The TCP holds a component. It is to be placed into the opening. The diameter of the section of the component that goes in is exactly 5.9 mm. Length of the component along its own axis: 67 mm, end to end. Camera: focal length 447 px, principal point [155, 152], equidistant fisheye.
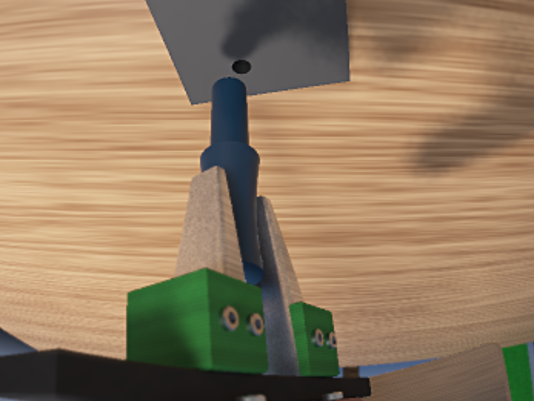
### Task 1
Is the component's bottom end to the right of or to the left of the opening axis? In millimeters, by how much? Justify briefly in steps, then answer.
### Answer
Tip at [228, 79], opening at [241, 67]
Gap along the axis ≈ 10.3 mm
Pushed straight in, it lands at [228, 58]
Its miss has a component of 13.0 px left
Scale that way ≈ 2.93 px/mm
Offset = 13.0 / 2.93 = 4.4 mm
Answer: left, 4.4 mm
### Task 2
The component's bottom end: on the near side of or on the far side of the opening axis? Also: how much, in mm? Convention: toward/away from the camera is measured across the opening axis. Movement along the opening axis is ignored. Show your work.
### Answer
Tip at [228, 79], opening at [241, 67]
Gap along the axis ≈ 10.3 mm
Pushed straight in, it lands at [228, 58]
Its miss has a component of 9.2 px to the near side
Scale that way ≈ 2.16 px/mm
Offset = 9.2 / 2.16 = 4.3 mm
Answer: near side, 4.3 mm
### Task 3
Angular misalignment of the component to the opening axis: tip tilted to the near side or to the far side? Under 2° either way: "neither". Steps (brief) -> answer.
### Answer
Tip at [228, 79]
30 mm back along its center line: [229, 149]
If it were straight, that would be at [230, 155]
The difference has a component of 5.3 px to the near side
At about 2.14 px/mm, that's 5.3 / 2.14 = 2.5 mm
Its tail end leans asin(2.5 / 30) = 5° that way, so its tip points to the far side
Answer: far side
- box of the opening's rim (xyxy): [231, 59, 251, 74]
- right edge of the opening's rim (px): [251, 66]
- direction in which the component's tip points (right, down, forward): [0.11, -0.76, 0.65]
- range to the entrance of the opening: 15.5 cm
